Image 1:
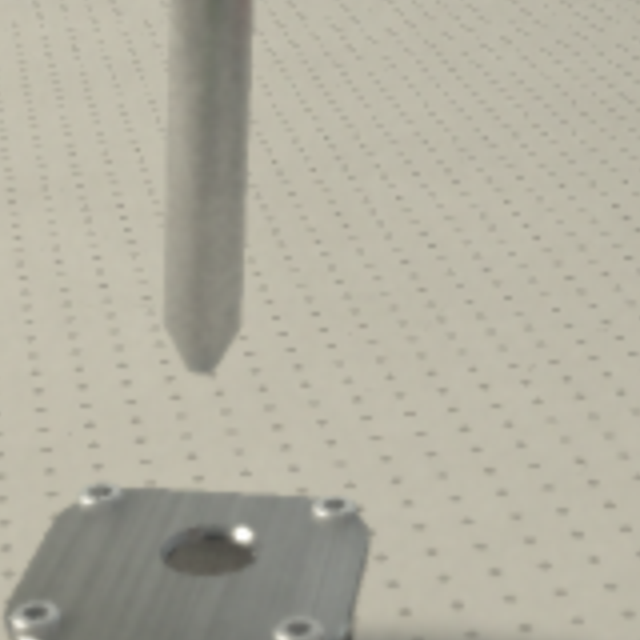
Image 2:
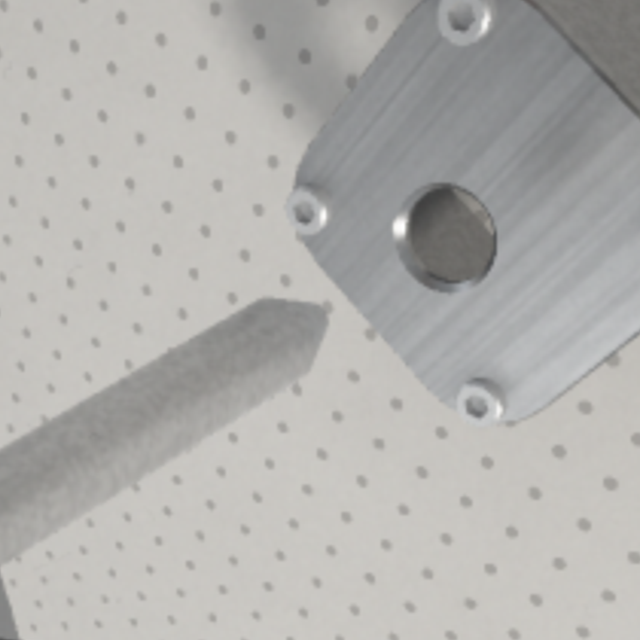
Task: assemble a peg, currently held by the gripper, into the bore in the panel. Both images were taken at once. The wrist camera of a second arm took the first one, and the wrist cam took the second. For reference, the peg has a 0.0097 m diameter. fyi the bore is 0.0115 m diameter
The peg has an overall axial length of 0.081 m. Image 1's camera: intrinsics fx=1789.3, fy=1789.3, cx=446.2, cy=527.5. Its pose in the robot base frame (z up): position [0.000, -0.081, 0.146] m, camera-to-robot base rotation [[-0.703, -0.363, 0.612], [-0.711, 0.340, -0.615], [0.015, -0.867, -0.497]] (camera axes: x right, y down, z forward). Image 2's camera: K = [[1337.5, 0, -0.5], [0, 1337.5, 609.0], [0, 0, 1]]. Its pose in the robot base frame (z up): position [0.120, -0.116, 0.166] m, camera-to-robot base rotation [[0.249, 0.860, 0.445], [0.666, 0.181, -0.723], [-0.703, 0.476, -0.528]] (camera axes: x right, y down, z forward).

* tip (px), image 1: [201, 369]
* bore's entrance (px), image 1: [210, 550]
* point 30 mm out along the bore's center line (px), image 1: [198, 340]
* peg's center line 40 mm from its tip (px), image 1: [210, 39]
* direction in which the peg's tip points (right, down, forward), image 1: [-0.08, 0.93, 0.36]
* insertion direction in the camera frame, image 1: [-0.02, 0.87, 0.50]
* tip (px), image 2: [316, 317]
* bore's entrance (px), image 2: [444, 239]
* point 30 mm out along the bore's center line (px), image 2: [295, 332]
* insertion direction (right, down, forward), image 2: [0.70, -0.48, 0.53]
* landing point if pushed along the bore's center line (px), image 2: [444, 237]
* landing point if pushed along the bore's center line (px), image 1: [211, 550]

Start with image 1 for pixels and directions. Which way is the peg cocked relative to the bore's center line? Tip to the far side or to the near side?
near side

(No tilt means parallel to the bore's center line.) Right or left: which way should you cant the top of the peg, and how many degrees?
Left, 5 degrees

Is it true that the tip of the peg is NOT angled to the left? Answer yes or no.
no
